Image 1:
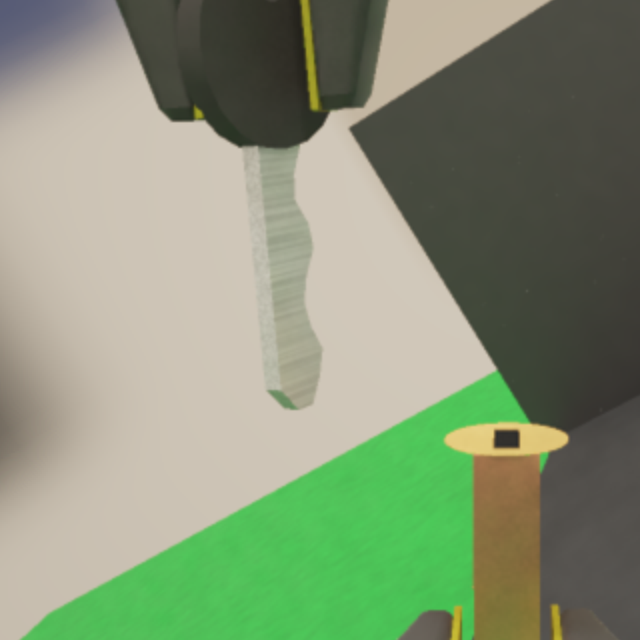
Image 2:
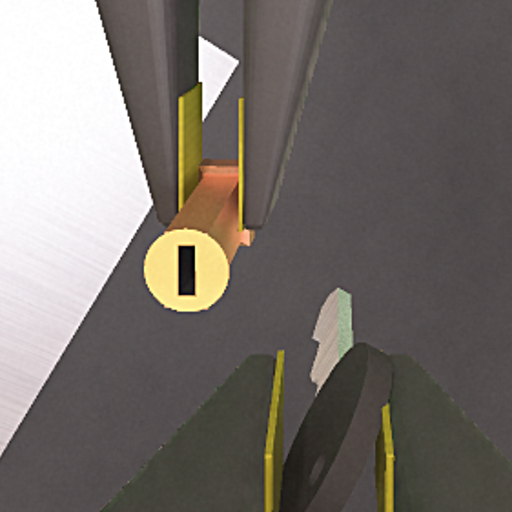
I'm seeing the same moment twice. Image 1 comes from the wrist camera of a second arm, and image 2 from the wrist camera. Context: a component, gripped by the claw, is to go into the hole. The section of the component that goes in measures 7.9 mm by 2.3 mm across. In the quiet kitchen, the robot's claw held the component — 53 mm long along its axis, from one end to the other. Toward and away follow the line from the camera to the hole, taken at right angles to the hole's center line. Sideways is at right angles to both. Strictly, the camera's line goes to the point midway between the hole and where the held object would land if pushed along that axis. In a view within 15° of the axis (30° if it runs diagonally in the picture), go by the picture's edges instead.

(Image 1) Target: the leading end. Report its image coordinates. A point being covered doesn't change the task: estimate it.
(298, 406)

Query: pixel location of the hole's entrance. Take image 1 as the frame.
(506, 438)

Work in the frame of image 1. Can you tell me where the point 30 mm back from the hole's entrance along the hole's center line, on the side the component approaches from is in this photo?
(506, 173)

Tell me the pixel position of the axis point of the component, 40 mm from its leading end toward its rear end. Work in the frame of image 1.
(266, 60)

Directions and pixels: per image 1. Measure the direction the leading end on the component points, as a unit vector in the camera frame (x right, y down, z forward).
[0.08, 1.00, 0.05]

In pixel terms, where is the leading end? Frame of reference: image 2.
(331, 305)

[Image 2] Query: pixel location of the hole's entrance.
(186, 270)

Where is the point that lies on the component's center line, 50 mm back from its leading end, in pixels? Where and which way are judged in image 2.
(330, 483)

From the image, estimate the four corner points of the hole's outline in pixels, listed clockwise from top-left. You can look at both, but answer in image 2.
(177, 244), (195, 245), (195, 296), (177, 295)

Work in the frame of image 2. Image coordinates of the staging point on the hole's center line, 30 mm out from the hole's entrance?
(134, 358)

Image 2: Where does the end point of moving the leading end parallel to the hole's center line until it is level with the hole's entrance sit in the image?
(333, 297)

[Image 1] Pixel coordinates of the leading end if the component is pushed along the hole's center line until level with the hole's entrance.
(298, 432)

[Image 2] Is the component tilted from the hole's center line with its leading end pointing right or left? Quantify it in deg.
Left, 4°

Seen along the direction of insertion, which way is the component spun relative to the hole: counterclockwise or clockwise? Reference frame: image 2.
It's spun clockwise.

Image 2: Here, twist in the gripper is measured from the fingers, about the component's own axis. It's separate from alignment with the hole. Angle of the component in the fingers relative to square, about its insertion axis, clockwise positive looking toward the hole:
+29°

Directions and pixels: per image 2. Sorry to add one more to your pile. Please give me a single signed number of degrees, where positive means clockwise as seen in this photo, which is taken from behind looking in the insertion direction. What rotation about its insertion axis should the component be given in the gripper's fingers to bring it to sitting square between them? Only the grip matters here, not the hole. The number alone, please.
-29

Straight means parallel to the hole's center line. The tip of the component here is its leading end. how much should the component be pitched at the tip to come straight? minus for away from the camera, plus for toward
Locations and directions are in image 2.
+4°

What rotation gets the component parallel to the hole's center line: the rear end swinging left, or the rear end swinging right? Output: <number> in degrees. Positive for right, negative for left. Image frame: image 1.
+5

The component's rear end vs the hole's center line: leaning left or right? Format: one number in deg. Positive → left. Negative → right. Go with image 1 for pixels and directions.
+5
